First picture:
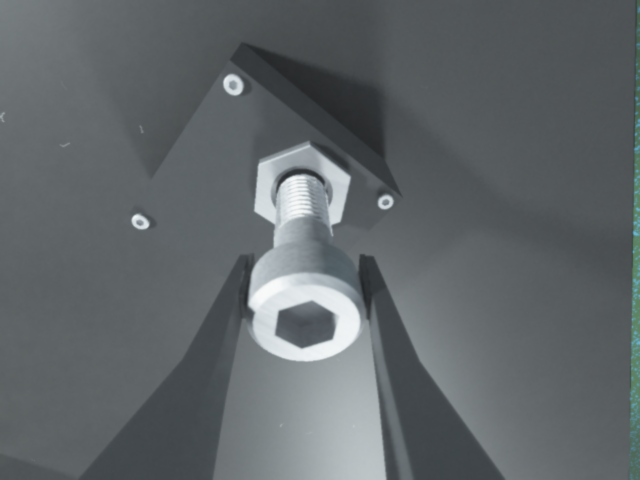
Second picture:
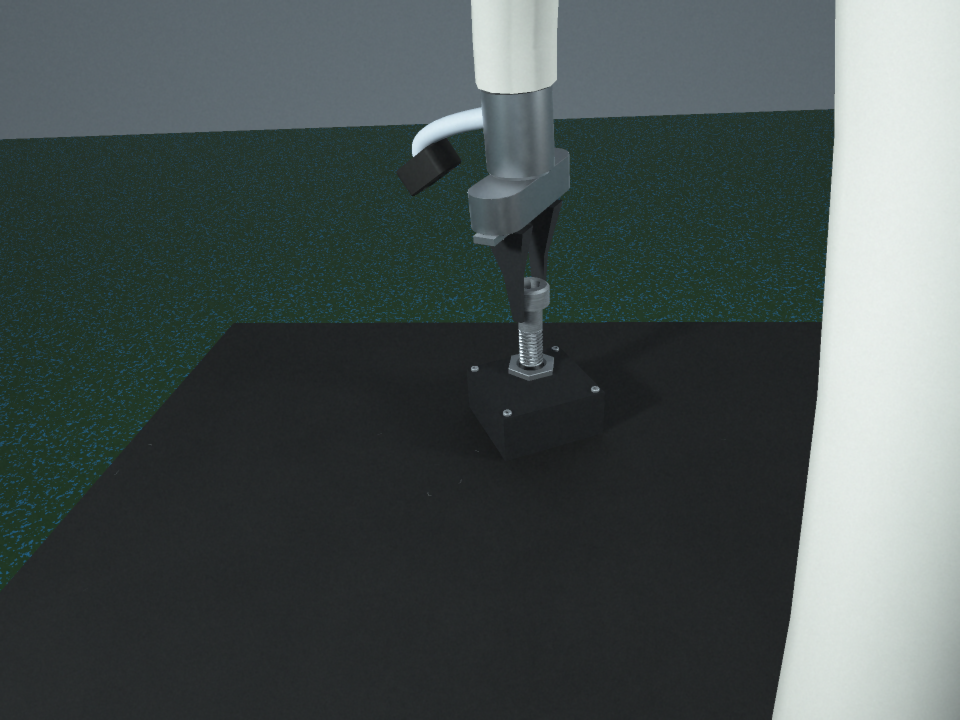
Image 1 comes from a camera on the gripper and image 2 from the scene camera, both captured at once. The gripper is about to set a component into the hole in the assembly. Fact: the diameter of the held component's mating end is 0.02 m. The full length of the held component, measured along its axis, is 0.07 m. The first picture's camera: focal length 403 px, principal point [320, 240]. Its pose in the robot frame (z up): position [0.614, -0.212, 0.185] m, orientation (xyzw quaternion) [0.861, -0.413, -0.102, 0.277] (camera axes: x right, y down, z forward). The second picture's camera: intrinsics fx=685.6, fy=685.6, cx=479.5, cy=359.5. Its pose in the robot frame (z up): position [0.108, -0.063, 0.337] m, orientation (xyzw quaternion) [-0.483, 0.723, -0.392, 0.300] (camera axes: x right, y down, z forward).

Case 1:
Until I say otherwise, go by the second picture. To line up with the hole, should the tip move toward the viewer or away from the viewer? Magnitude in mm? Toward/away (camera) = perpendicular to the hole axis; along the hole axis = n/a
Toward, 0.1 mm
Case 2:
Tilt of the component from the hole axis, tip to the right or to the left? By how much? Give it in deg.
0°
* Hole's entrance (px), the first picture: [301, 194]
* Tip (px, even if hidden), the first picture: [302, 196]
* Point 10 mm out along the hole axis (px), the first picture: [302, 207]
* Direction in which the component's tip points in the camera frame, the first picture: [-0.05, -0.56, 0.83]
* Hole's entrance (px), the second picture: [531, 362]
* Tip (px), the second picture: [531, 361]
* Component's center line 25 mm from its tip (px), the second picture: [530, 334]
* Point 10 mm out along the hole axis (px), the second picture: [531, 352]
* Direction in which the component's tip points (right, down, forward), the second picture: [0.06, 0.86, 0.51]
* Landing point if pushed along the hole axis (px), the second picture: [531, 362]
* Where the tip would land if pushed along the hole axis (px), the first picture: [302, 194]
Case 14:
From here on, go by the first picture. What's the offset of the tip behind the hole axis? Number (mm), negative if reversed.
0.0
